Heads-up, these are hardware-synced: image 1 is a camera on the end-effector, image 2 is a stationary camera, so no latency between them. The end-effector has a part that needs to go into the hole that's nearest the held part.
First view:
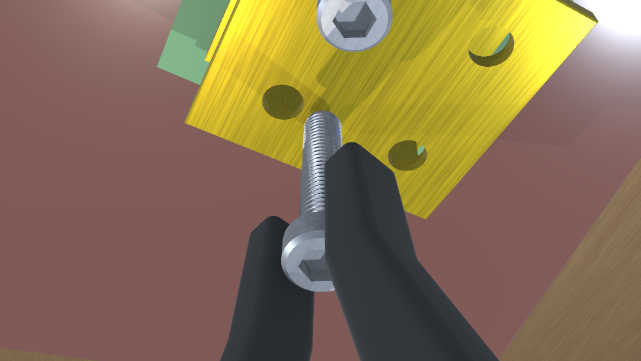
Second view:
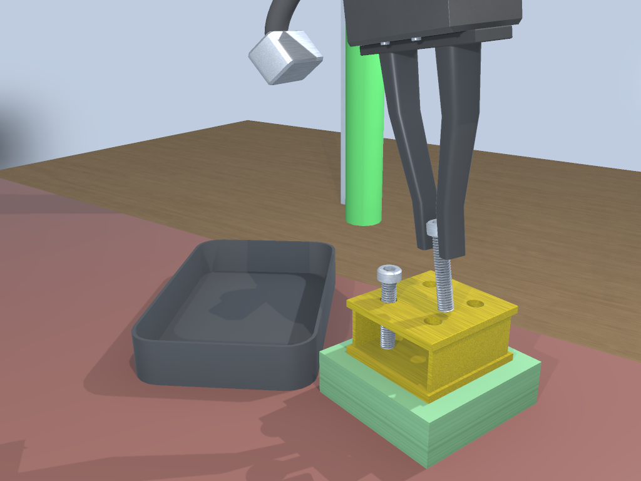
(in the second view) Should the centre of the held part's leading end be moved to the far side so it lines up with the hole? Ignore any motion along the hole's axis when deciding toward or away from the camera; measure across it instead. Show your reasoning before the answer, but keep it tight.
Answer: The second view: leading end at (445, 309), hole at (433, 321)
The first view: leading end at (322, 126), hole at (282, 102)
Let g be the gap along the axis, d the offset away from the second view's camera, and s the offset to the right in the second view
s ≈ 7.2 mm
In the second view it looks 7.7 mm out along the axis: 0.89 g + 0.45 d = 7.7
In the first view it looks 11.2 mm across the axis (right is positive): 0.92 d + 0.39 s = 11.2
Solving: g = 4.0 mm, d = 9.1 mm
Answer: no
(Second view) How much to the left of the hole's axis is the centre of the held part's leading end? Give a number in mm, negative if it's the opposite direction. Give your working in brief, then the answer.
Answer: Leading end at (445, 309), hole at (433, 321)
Gap along the axis ≈ 4.0 mm
Pushed straight in, it lands at (445, 315)
Its miss has a component of 12.1 px right
Scale that way ≈ 1.68 px/mm
Offset = 12.1 / 1.68 = 7.2 mm
Answer: -7.2
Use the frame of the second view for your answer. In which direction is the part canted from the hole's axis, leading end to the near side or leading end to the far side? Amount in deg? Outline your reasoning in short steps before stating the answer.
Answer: Leading end at (445, 309)
30 mm back along its center line: (442, 262)
If it were straight, that would be at (448, 263)
The difference has a component of 0.9 px to the far side
At about 0.63 px/mm, that's 0.9 / 0.63 = 1.4 mm
Its back end leans asin(1.4 / 30) = 3° that way, so its leading end points to the near side
Answer: 3° to the near side
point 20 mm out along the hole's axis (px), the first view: (277, 149)
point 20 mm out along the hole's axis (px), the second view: (434, 290)
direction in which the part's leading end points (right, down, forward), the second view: [0.12, 0.96, 0.27]
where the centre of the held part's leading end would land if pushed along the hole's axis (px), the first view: (323, 117)
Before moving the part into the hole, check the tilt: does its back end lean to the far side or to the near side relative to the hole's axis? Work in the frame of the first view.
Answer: near side
